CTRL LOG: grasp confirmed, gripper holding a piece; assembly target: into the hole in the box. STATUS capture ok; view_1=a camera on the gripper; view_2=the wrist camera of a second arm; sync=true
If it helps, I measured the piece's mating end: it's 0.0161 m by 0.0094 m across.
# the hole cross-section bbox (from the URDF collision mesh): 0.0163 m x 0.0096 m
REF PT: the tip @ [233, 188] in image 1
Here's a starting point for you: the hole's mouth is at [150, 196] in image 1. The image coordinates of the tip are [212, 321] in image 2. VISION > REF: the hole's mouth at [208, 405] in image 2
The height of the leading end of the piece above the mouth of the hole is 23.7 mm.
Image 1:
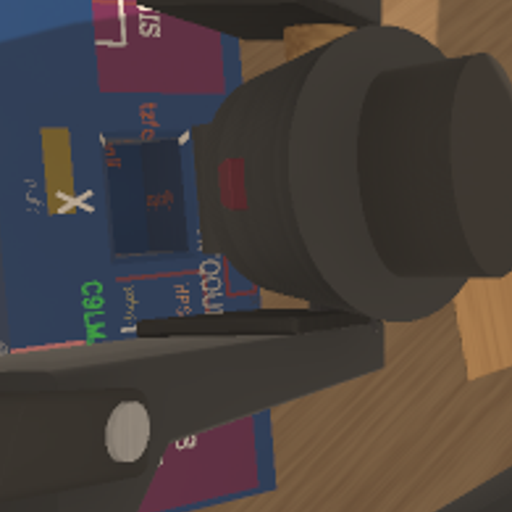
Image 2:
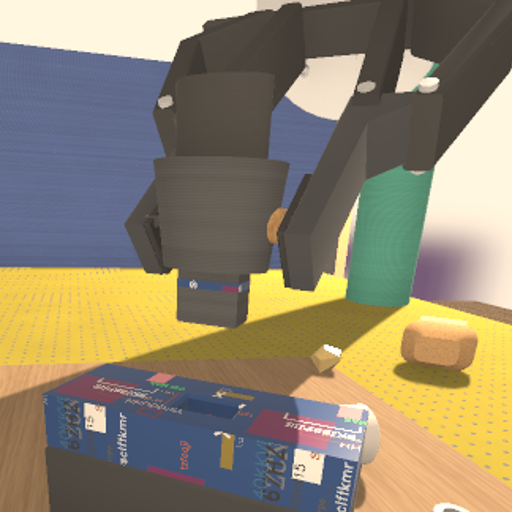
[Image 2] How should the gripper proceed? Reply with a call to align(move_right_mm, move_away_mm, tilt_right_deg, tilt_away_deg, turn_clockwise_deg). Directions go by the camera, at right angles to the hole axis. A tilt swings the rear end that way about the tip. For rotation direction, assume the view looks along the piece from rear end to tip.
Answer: align(0.0, 0.0, 0, 0, 0)
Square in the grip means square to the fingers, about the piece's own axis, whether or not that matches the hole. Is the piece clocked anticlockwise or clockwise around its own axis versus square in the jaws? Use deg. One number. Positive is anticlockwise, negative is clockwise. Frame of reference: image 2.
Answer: 4
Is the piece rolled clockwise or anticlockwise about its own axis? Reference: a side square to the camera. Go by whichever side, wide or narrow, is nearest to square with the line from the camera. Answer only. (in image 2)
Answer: clockwise
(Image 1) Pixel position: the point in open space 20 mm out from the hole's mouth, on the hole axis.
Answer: [219, 190]
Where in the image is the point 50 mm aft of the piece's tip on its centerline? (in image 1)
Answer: [462, 168]
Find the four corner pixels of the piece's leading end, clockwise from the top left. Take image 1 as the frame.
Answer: [191, 129], [263, 128], [272, 245], [201, 251]
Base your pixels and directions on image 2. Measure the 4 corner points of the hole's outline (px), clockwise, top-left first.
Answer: [174, 406], [188, 394], [241, 405], [230, 417]
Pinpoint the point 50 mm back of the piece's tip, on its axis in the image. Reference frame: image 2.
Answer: [222, 103]
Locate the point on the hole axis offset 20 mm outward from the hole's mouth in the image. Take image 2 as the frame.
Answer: [211, 335]
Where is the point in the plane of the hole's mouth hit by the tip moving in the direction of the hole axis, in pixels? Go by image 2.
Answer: [208, 405]
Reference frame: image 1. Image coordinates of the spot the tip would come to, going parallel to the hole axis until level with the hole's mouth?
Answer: [150, 196]
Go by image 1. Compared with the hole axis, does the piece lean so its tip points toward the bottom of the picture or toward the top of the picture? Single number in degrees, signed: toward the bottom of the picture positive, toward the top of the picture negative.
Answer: 0
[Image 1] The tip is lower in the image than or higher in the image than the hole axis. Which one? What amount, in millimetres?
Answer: 0.0 mm
